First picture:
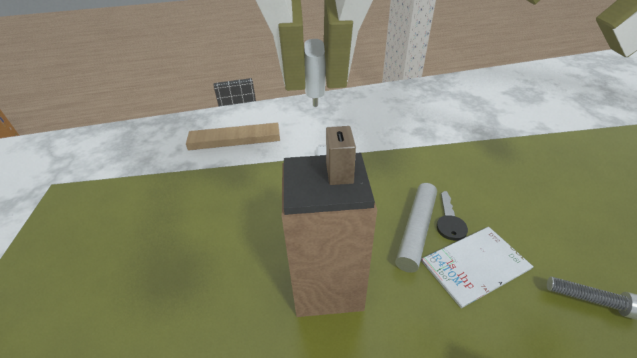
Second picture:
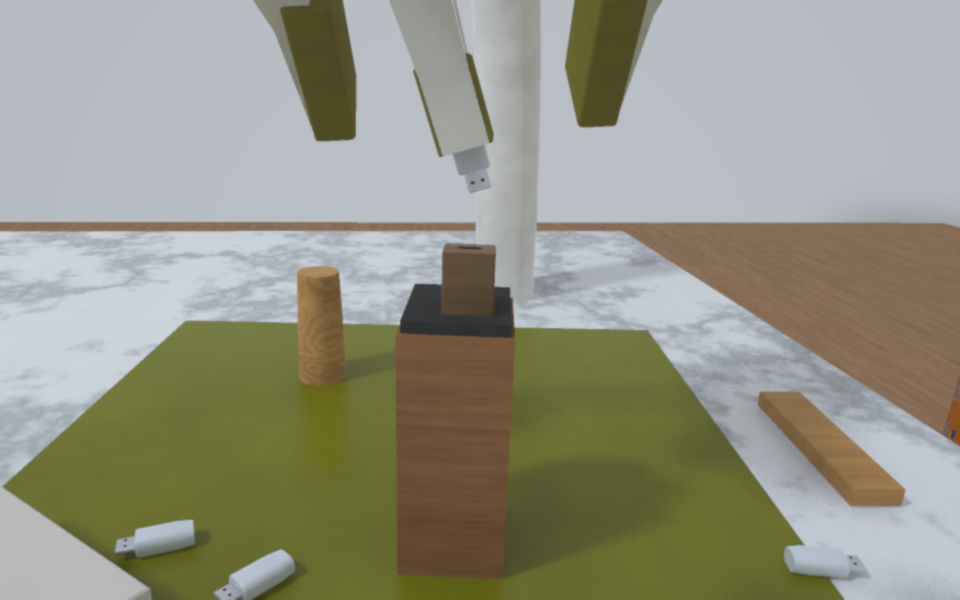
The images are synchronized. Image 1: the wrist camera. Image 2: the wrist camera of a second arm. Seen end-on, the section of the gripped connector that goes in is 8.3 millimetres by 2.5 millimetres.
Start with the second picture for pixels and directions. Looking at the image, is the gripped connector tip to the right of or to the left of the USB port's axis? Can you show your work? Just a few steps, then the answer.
Bottom at (480, 189), USB port at (469, 247)
Gap along the axis ≈ 18.3 mm
Pushed straight in, it lands at (478, 240)
Its miss has a component of 8.6 px right
Scale that way ≈ 2.84 px/mm
Offset = 8.6 / 2.84 = 3.0 mm
=> right
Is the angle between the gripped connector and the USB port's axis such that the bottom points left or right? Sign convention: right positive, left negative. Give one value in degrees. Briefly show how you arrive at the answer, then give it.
Bottom at (480, 189)
10 mm back along its center line: (472, 162)
If it were straight, that would be at (481, 161)
The difference has a component of 8.9 px left
At about 2.89 px/mm, that's 8.9 / 2.89 = 3.1 mm
Its top leans asin(3.1 / 10) = 18° that way, so its bottom points right
=> 18
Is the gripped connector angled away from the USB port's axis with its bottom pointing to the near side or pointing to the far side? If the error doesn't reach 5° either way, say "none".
none
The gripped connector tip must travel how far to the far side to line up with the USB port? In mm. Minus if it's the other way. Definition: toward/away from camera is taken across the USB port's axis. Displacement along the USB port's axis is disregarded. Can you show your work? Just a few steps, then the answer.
The second picture: bottom at (480, 189), USB port at (469, 247)
The first picture: bottom at (314, 100), USB port at (340, 136)
Let g be the gap along the axis, d the offset away from the second picture's camera, and s the offset to the right in the second picture
s ≈ 3.0 mm
In the second picture it looks 20.4 mm out along the axis: 0.97 g + 0.24 d = 20.4
In the first picture it looks -11.4 mm across the axis (right is positive): -0.99 d - 0.16 s = -11.4
Solving: g = 18.3 mm, d = 11.0 mm
=> -11.0
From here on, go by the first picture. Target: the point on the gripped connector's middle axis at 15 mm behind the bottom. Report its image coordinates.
(314, 74)
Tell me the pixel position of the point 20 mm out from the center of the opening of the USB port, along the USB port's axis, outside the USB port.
(340, 98)
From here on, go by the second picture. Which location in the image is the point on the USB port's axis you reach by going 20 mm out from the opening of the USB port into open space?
(471, 189)
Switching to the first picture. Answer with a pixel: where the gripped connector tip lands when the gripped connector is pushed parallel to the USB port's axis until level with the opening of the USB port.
(316, 134)
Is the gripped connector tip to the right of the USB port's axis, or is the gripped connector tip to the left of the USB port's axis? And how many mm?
11.4 mm left
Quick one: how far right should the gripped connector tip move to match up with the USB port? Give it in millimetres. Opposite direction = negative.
11.4
